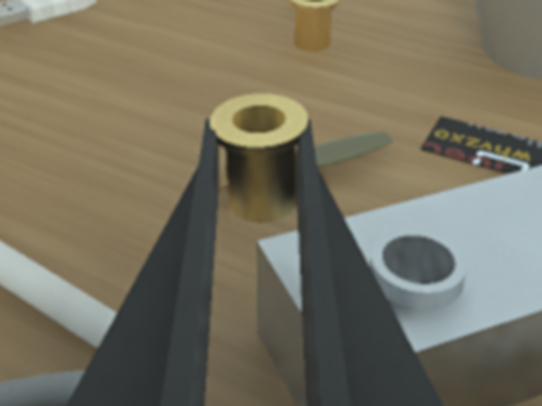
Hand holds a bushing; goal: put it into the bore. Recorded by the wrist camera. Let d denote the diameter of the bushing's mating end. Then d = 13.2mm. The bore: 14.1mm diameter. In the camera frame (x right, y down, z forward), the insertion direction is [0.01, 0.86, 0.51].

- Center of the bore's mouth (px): (418, 258)
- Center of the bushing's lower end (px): (262, 200)
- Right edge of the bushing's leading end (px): (296, 202)
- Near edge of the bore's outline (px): (419, 284)
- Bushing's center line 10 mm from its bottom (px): (260, 158)
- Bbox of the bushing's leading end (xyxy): [228, 180, 296, 222]
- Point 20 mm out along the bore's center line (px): (430, 175)
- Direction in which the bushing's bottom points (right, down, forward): [0.05, 0.86, 0.50]
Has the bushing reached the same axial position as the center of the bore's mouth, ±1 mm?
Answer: No
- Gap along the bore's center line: 10.2 mm
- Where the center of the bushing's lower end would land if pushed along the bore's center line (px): (262, 241)
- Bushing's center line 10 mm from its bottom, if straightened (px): (263, 158)
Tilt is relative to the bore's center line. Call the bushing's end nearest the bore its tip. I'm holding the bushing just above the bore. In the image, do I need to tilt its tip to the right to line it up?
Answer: No
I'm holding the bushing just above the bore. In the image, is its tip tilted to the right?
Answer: Yes
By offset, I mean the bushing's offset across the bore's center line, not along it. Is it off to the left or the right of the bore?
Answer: left
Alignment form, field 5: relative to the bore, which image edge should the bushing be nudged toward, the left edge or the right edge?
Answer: Right edge
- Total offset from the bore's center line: 30.7 mm
